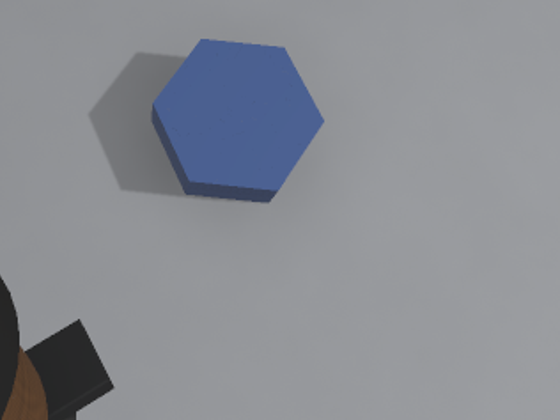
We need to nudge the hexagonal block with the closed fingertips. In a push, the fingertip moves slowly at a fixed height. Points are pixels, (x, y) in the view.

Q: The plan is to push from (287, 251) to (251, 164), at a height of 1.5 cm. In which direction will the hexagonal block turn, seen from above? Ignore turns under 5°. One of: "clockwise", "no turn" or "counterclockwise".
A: no turn

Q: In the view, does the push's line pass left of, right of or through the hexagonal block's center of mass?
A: Through it

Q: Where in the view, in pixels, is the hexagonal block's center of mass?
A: (234, 120)

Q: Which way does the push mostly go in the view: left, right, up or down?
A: up
